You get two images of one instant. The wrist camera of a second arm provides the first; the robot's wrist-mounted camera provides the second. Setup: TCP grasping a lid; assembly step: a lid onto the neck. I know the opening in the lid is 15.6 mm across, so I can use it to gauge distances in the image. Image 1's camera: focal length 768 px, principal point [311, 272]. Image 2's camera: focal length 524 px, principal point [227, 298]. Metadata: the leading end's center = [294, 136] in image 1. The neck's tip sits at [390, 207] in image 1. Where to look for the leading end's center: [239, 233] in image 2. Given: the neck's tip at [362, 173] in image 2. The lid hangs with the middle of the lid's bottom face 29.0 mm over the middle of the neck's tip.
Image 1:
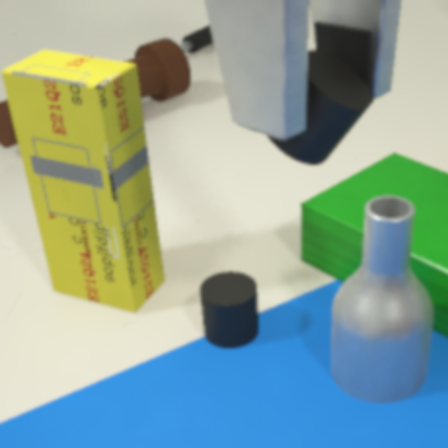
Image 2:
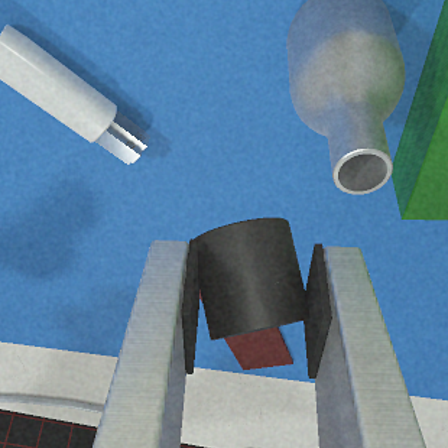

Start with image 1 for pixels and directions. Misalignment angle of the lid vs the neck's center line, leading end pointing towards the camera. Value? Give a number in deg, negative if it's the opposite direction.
-9
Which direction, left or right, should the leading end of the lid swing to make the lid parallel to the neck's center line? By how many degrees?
Right, 32 deg
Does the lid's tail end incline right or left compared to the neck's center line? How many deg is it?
Right, 32 deg
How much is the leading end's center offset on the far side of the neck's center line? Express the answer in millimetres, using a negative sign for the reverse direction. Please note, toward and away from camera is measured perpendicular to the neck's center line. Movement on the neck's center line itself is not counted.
-16.4
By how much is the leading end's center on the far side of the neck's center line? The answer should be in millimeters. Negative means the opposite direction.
-16.4
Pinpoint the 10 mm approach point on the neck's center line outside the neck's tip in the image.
[392, 176]
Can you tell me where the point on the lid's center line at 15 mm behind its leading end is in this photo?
[328, 91]
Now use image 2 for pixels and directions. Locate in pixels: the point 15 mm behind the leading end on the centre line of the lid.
[256, 309]
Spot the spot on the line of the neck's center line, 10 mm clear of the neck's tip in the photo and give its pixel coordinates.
[367, 202]
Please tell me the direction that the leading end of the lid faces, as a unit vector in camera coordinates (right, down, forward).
[-0.21, -0.97, 0.09]
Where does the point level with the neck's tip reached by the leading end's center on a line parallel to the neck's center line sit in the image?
[241, 138]
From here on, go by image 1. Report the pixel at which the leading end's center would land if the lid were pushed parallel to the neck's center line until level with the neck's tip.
[295, 236]
